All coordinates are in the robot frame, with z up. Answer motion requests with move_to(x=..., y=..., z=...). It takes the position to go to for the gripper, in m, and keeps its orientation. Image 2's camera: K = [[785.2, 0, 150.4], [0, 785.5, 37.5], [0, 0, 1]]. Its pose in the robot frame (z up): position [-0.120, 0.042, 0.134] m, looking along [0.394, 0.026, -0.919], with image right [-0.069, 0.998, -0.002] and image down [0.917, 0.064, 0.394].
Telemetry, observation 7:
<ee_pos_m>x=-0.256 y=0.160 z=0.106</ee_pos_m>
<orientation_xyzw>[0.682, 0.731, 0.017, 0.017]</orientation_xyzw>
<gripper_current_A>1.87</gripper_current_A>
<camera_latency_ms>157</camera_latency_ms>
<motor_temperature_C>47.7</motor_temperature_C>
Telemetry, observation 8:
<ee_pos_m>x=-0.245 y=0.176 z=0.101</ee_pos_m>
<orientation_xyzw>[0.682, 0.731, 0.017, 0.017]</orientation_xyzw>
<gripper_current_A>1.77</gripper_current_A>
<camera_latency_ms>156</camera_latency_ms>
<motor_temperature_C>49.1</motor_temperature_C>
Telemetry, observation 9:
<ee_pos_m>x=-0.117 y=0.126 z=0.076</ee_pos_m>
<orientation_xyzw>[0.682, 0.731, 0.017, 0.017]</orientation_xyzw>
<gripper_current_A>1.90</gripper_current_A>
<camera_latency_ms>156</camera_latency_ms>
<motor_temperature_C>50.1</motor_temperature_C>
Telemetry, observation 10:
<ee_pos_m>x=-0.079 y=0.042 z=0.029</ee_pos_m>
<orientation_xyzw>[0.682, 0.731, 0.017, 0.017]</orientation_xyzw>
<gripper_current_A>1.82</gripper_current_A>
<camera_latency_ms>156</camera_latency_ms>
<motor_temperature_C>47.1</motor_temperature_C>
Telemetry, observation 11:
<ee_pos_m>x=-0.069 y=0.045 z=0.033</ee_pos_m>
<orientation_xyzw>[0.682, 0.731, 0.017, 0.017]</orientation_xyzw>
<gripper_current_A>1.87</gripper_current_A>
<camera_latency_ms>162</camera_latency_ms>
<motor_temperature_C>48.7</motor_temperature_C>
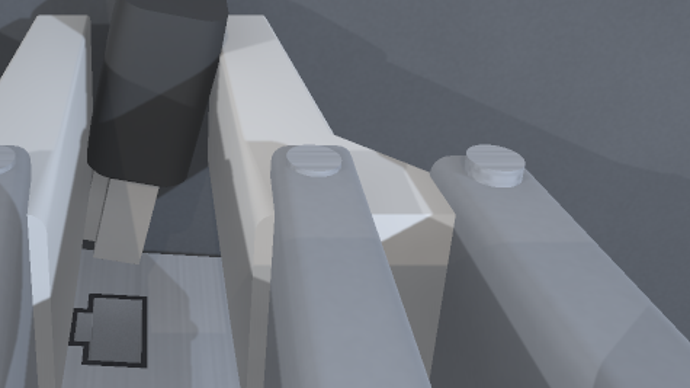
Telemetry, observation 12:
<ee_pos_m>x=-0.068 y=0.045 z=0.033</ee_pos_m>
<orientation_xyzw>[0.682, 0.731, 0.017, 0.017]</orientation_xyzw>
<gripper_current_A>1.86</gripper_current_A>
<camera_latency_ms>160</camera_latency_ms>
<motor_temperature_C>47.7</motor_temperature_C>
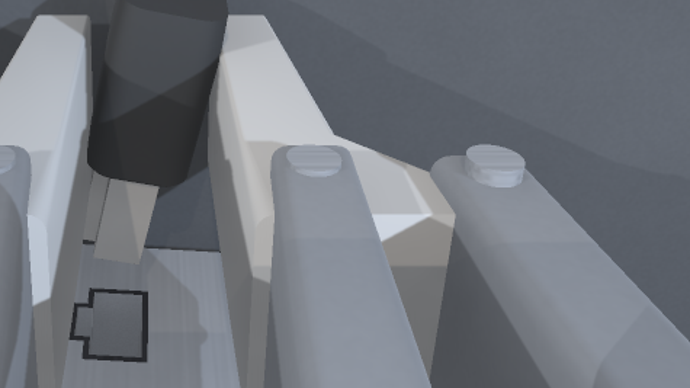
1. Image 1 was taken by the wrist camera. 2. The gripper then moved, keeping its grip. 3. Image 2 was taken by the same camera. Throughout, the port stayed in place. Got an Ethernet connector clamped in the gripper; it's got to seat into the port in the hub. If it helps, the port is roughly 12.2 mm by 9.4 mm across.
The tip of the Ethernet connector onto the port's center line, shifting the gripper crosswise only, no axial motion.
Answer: move_to(x=-0.068, y=0.046, z=0.041)
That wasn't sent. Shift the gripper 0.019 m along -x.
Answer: move_to(x=-0.087, y=0.045, z=0.033)
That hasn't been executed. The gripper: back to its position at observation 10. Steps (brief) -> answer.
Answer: Now at x=-0.068 y=0.045 z=0.033
Move by x=-0.011 y=-0.003 z=-0.004
x: -0.068 - 0.011 = -0.079
y: 0.045 - 0.003 = 0.042
z: 0.033 - 0.004 = 0.029
So: move_to(x=-0.079, y=0.042, z=0.029)
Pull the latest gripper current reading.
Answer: 1.86 A
